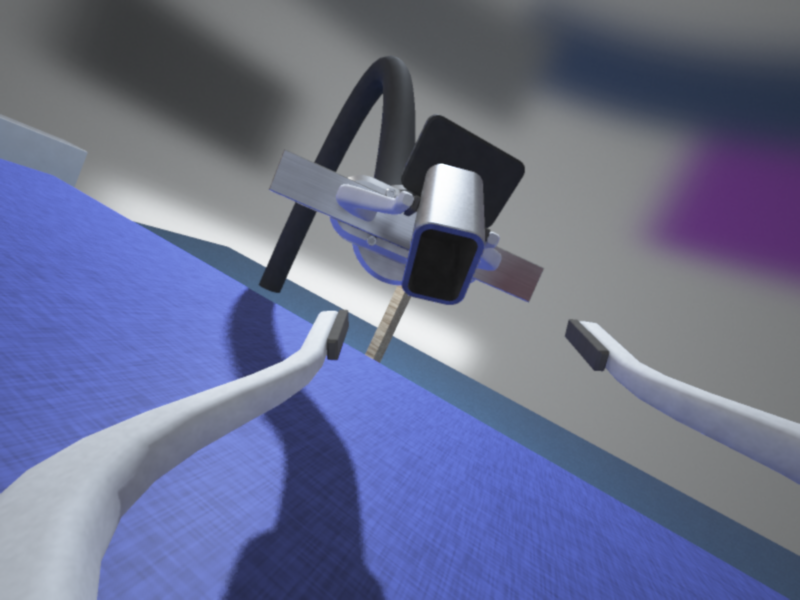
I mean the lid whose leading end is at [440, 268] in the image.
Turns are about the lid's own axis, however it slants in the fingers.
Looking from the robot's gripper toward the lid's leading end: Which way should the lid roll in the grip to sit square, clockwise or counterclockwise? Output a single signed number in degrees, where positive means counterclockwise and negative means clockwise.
12.5
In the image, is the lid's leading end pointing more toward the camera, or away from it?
Toward
